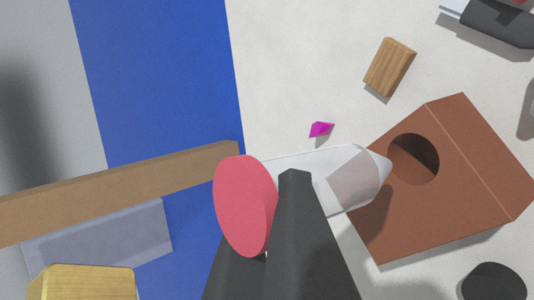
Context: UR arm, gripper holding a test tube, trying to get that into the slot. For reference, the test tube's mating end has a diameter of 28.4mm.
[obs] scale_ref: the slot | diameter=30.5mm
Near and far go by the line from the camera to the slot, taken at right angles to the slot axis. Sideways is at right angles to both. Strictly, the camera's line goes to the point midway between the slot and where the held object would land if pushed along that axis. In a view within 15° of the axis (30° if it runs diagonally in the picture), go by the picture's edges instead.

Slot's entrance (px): (411, 159)
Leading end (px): (386, 165)
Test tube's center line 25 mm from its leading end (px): (352, 174)
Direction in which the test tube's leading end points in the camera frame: [0.80, -0.14, 0.58]
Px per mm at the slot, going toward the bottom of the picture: 1.8
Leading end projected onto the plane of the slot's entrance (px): (419, 150)

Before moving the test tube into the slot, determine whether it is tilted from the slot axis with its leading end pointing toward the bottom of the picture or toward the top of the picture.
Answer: Down

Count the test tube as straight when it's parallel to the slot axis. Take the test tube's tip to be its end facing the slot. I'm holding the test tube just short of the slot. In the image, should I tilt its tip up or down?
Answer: Up

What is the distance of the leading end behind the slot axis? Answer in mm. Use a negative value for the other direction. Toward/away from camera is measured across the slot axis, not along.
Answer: -6.8

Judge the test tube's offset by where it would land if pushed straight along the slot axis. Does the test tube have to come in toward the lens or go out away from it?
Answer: out
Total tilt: 6 deg
